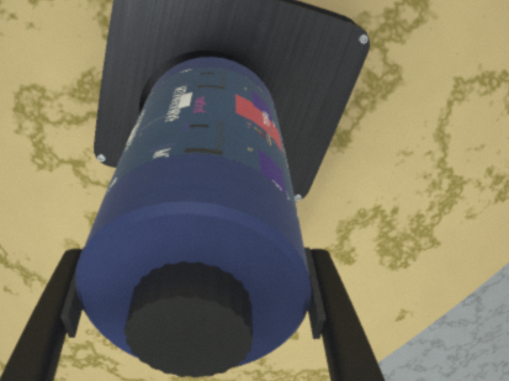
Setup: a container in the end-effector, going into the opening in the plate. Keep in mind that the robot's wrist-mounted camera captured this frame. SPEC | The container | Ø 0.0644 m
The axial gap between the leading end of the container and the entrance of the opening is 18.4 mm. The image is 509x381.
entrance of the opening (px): (205, 113)
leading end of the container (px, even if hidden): (210, 118)
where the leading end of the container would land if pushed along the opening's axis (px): (210, 103)
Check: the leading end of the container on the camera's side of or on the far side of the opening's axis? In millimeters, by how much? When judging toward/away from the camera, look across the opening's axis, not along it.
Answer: 6 mm to the camera's side
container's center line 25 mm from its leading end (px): (207, 139)
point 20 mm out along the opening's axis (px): (204, 130)
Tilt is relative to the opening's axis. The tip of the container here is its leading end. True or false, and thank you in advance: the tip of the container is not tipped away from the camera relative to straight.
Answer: False
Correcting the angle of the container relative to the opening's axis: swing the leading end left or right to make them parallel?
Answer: left
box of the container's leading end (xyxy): [149, 60, 270, 170]
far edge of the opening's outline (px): (202, 169)
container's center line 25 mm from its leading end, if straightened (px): (209, 142)
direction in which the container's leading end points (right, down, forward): [0.03, -0.64, 0.76]
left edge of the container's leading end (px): (149, 115)
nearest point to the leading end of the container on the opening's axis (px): (204, 128)
